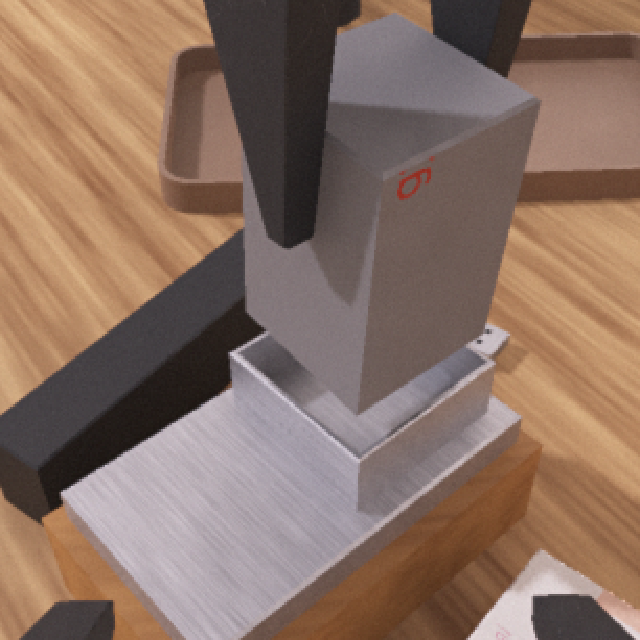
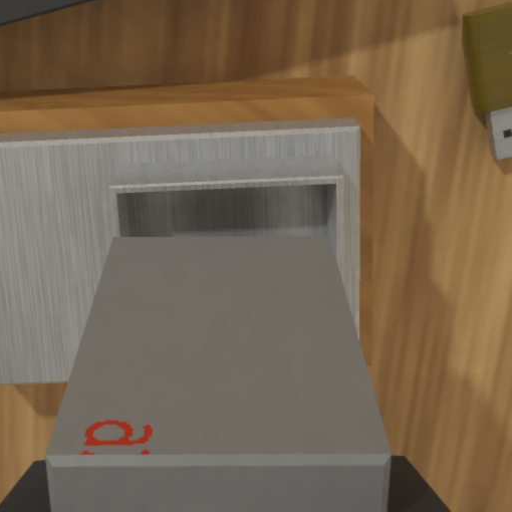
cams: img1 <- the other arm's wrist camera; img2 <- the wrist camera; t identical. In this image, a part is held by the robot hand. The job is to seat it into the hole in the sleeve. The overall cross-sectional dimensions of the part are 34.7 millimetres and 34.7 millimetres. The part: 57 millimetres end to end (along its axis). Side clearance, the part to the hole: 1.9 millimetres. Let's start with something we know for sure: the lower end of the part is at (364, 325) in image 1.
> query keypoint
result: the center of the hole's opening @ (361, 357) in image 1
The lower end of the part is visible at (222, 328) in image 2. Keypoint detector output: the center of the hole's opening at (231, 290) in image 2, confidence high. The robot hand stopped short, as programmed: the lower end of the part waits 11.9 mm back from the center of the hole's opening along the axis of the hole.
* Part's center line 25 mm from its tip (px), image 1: (374, 233)
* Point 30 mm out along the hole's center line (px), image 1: (365, 248)
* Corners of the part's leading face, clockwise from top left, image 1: (251, 314), (370, 249), (477, 335), (356, 414)
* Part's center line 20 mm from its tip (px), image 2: (221, 396)
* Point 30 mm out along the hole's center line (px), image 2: (233, 367)
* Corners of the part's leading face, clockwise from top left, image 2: (118, 239), (323, 238), (317, 410), (129, 411)
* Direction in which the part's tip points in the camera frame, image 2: [0.00, -0.38, 0.93]
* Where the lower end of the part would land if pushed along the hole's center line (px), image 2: (222, 301)
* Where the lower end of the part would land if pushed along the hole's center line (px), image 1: (362, 365)

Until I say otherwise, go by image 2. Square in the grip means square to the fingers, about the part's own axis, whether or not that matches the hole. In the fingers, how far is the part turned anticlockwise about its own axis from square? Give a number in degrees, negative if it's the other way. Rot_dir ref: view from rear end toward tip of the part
0

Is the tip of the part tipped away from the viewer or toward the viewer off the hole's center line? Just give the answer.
Toward

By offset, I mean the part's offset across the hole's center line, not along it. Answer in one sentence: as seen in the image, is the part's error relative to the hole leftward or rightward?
Its error is leftward.

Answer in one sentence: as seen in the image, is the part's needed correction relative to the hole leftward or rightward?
Its needed correction is rightward.

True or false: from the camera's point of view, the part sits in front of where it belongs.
False

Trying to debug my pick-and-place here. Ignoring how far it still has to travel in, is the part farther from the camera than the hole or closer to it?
Farther

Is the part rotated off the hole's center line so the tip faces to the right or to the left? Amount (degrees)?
Right, 1°

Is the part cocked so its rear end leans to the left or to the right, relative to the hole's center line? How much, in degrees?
Left, 1°

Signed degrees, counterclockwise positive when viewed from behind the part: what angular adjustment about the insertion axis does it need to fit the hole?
+2

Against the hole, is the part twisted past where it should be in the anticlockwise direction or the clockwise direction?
clockwise
